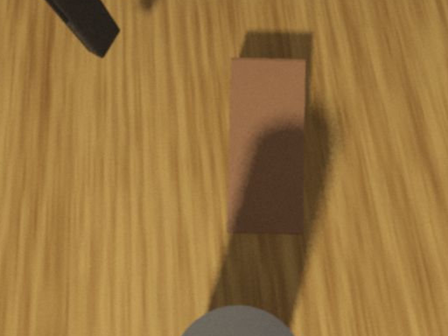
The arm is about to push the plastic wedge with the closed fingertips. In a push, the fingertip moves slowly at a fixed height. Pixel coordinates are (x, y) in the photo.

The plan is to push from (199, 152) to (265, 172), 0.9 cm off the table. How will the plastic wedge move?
It slides, and turns counterclockwise by about 35° (seen from above).
